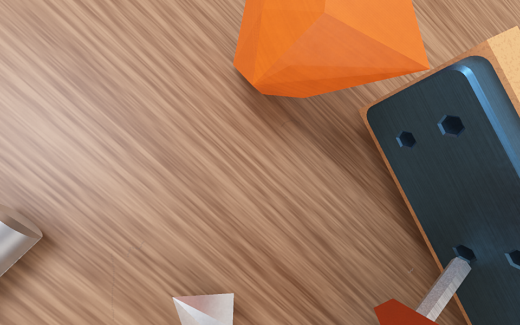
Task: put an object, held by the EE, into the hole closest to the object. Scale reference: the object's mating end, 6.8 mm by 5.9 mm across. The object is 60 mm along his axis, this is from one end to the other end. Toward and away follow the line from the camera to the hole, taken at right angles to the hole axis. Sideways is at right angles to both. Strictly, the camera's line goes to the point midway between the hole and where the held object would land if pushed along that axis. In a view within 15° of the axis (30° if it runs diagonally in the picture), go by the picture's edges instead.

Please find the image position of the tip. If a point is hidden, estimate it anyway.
(461, 263)
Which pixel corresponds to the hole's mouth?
(464, 253)
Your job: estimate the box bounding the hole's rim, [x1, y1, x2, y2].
[455, 245, 474, 261]
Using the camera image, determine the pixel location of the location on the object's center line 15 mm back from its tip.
(442, 290)
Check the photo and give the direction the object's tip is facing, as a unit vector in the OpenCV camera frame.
[0.76, -0.53, 0.36]
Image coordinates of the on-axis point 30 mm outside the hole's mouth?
(416, 299)
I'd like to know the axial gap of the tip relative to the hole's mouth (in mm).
1.8
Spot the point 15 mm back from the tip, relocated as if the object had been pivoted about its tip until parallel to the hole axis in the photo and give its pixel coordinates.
(439, 285)
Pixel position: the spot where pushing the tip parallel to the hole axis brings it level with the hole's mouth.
(464, 260)
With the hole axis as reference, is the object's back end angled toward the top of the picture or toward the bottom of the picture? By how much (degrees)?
6° down
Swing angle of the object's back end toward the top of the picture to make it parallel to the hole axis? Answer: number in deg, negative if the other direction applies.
6
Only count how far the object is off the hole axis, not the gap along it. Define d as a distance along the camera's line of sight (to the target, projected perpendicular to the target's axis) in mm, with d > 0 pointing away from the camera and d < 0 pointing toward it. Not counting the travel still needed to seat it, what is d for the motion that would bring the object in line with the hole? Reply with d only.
-3.5
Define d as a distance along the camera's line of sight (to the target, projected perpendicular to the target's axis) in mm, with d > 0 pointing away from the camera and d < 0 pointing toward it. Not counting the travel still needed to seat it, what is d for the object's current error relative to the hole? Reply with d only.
3.5
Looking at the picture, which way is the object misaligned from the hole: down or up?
Down
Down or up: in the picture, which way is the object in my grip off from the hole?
down
